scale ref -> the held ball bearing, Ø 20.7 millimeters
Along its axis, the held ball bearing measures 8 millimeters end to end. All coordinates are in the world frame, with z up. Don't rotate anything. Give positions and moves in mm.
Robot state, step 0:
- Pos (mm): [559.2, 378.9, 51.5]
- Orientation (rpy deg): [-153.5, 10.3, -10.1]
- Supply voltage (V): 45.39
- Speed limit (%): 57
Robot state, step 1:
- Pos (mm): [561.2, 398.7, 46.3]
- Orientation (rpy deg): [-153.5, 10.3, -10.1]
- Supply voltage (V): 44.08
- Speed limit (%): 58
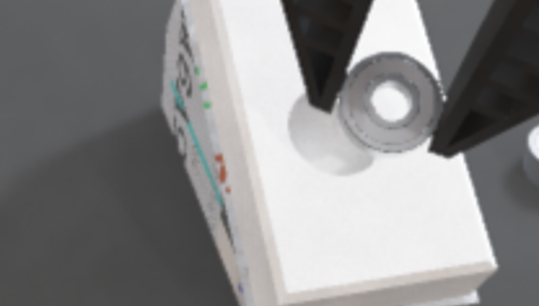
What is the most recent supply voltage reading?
44.08 V

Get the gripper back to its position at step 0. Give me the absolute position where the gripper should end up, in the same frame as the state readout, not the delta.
[559.2, 378.9, 51.5]
